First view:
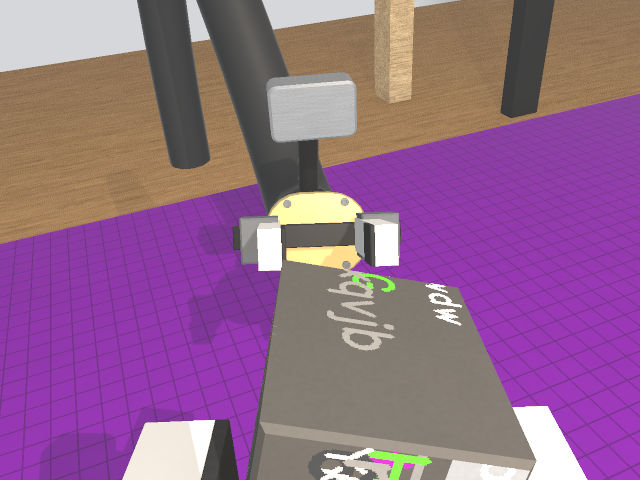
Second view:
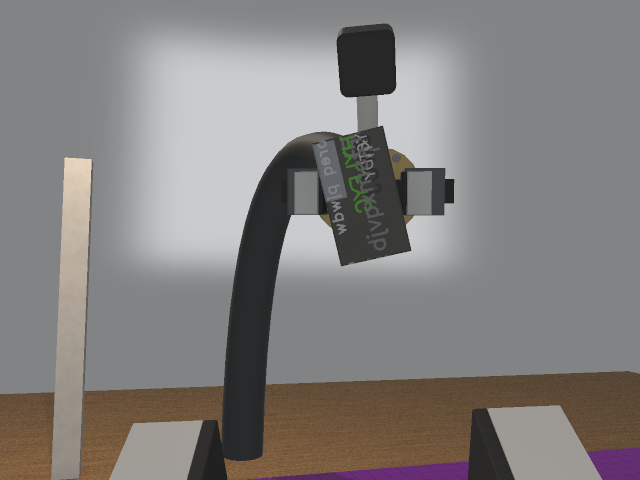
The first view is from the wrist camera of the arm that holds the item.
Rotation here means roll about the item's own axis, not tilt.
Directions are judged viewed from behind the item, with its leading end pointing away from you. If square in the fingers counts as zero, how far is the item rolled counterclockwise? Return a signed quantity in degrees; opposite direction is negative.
-13.5

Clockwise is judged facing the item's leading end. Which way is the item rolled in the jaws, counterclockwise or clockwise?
Counterclockwise

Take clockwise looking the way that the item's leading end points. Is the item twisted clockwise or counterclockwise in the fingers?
Clockwise

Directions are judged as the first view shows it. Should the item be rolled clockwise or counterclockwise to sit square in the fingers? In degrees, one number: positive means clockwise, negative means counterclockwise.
-13.5

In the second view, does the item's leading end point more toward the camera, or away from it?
Toward
